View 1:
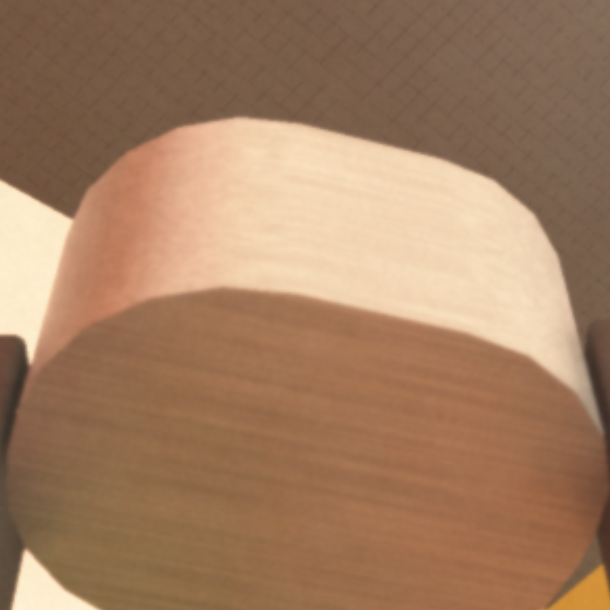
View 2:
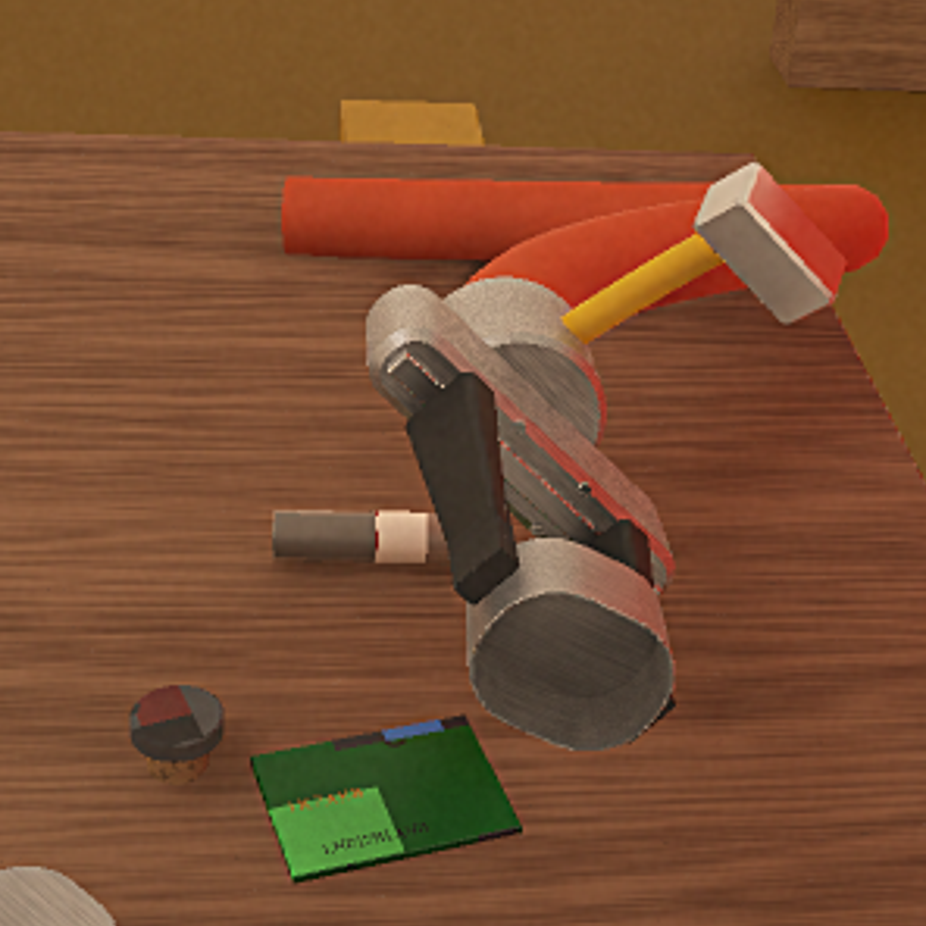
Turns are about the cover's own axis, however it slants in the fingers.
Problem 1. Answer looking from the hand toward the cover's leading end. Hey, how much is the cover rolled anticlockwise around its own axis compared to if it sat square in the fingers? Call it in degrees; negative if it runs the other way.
-17.3
